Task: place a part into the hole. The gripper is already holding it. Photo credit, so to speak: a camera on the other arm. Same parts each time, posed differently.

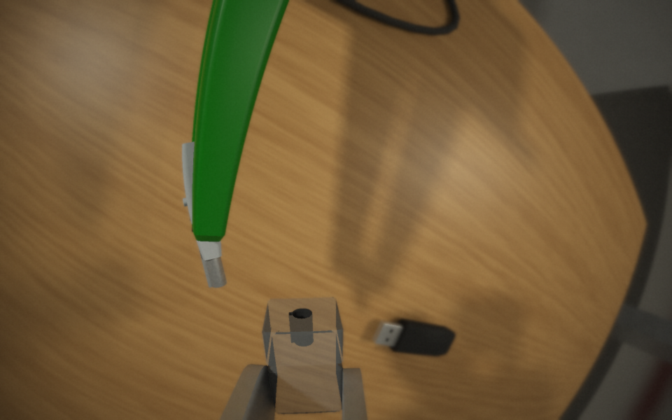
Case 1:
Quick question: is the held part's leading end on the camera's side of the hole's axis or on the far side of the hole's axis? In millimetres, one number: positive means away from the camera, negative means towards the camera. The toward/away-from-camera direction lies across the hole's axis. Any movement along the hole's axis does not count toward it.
+11.9
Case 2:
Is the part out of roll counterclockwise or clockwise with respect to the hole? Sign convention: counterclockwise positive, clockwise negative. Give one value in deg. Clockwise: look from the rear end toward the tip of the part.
+23
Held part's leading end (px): [219, 284]
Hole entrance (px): [302, 313]

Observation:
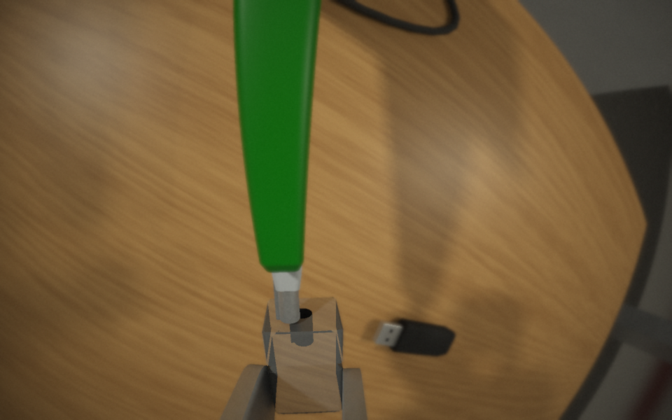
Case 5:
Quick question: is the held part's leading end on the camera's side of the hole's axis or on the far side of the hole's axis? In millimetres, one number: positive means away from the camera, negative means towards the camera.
-3.0
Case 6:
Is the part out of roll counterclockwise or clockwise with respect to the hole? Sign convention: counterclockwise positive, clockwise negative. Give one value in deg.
+1
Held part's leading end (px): [289, 318]
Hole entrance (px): [302, 313]

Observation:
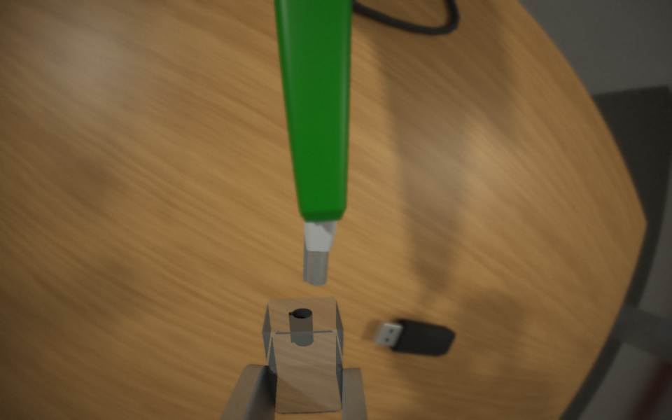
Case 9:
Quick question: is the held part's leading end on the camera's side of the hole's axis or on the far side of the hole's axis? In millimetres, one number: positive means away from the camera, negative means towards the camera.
-1.4
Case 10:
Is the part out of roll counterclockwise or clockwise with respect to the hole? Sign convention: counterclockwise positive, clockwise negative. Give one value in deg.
0
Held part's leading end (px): [316, 280]
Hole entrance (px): [302, 313]

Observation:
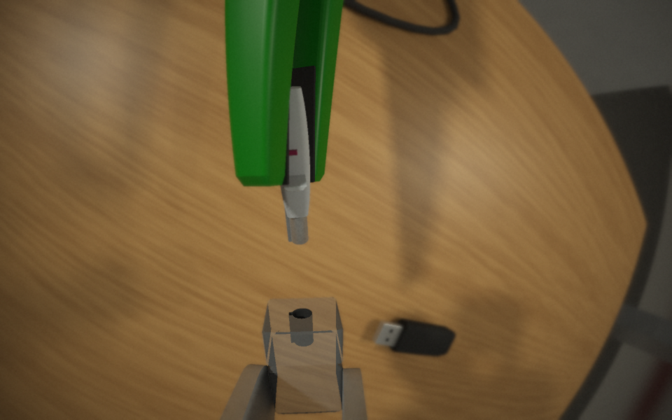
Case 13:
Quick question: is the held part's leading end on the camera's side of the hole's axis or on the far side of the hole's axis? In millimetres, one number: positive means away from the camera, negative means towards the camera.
+10.0
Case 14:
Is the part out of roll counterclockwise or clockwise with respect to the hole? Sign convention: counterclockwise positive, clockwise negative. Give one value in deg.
+2
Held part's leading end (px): [300, 239]
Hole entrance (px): [302, 313]
